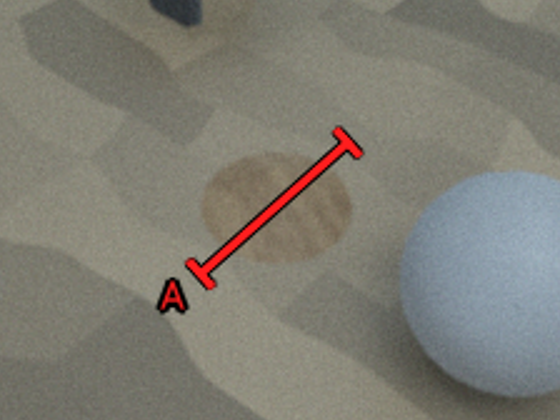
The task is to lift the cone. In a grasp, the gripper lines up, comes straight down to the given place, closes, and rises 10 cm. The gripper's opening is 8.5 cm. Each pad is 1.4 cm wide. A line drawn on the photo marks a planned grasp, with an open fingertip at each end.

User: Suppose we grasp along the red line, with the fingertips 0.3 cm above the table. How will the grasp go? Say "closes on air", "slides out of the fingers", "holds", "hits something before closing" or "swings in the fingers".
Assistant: slides out of the fingers
